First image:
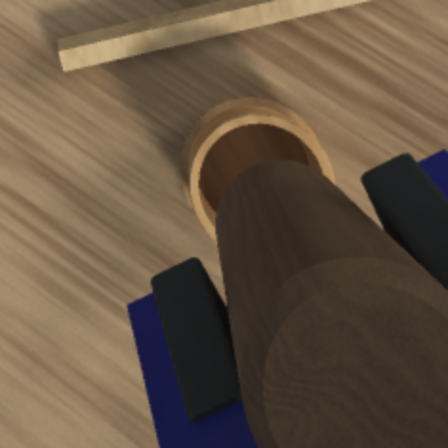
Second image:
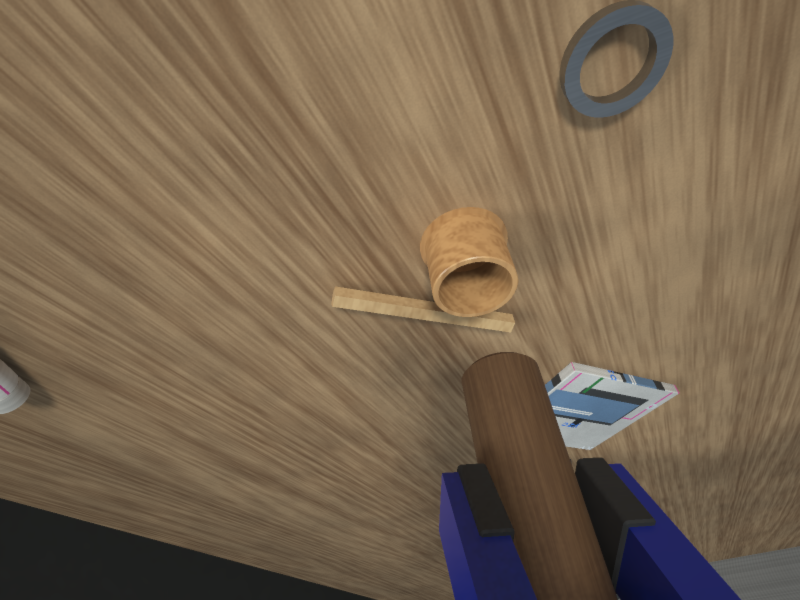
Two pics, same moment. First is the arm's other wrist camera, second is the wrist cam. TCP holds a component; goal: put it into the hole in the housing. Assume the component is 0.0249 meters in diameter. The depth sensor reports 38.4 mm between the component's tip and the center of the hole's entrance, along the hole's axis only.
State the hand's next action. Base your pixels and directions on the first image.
It's lined up and straight, so slide it straight in.
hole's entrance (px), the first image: (261, 187)
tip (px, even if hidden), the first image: (282, 227)
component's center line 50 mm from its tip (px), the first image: (326, 309)
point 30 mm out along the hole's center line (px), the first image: (274, 212)
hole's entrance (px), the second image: (475, 289)
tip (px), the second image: (498, 371)
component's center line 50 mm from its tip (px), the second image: (542, 537)
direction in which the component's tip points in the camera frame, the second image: [-0.08, -0.74, 0.67]
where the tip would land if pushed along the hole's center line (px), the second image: (476, 287)
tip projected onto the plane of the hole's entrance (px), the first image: (264, 192)
